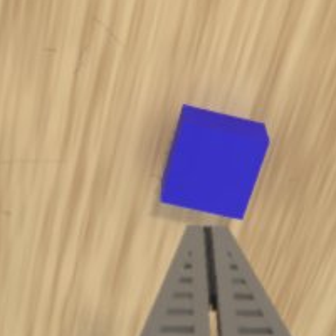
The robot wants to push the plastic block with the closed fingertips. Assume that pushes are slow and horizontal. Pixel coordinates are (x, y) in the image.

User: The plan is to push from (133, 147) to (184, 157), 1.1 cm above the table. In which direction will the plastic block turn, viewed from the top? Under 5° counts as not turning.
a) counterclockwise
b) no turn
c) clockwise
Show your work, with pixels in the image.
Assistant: In the image, it goes mostly right.
The center of mass is at (212, 162).
The push's line passes through the center of mass.
Pushing right, through the center of mass, slides it with almost no turn.
Answer: b
